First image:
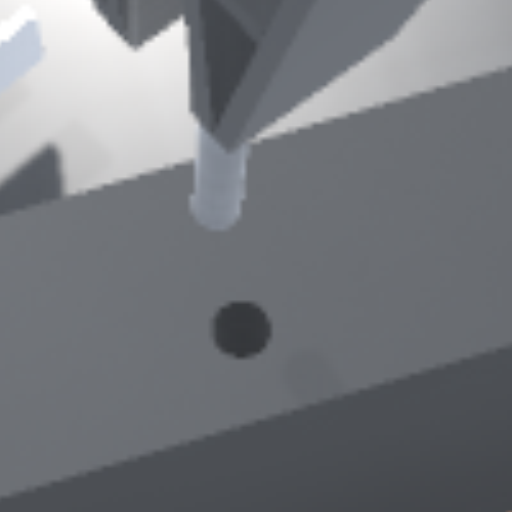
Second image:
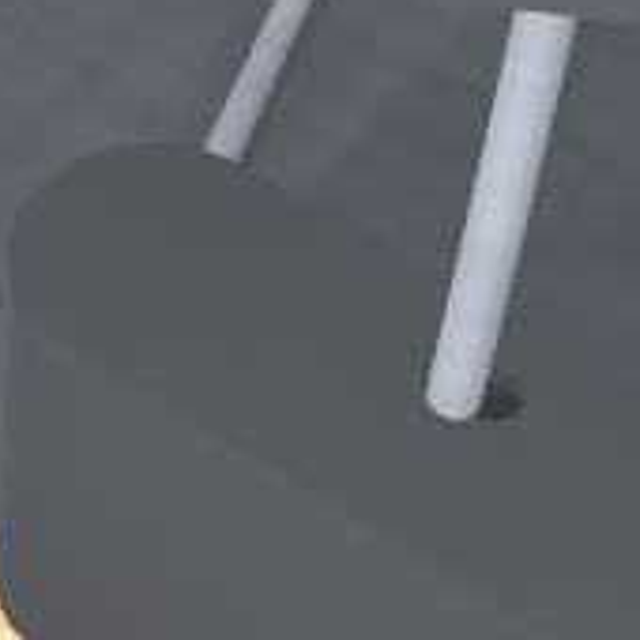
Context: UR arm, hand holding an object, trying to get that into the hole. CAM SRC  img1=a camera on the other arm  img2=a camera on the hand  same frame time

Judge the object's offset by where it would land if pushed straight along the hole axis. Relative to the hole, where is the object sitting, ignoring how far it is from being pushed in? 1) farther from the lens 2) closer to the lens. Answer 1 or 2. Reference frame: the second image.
2
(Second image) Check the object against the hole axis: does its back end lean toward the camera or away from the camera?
Away
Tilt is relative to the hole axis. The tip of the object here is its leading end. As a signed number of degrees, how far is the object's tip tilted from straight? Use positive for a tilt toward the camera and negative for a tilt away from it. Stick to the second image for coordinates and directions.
+6°
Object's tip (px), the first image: (216, 206)
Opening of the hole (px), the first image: (241, 329)
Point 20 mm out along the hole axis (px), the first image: (235, 226)
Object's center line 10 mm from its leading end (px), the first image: (220, 162)
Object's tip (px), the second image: (453, 397)
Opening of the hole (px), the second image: (493, 393)
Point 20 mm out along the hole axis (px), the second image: (537, 220)
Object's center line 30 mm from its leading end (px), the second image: (531, 75)
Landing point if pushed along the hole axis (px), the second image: (438, 459)
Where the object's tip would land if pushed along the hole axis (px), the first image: (219, 244)
